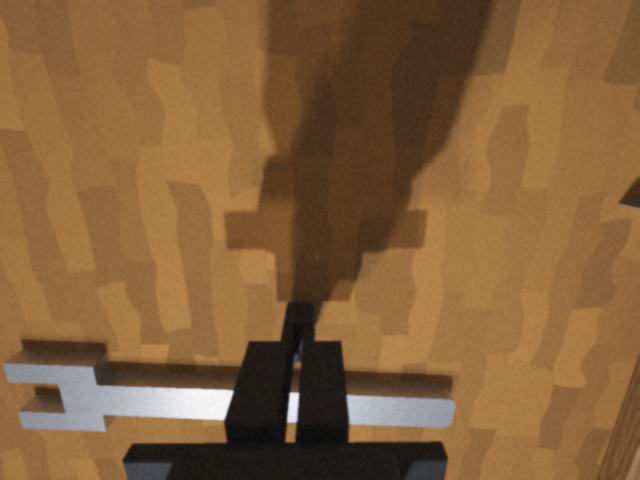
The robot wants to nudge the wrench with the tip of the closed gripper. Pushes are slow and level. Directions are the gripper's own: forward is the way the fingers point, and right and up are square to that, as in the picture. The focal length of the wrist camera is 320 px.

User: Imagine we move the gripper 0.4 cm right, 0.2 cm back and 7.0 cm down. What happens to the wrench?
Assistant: It slides, and turns clockwise by about 20° (seen from above).

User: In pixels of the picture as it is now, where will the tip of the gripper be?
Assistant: (310, 424)

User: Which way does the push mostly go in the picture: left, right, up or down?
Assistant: down

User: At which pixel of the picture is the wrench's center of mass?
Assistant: (219, 396)
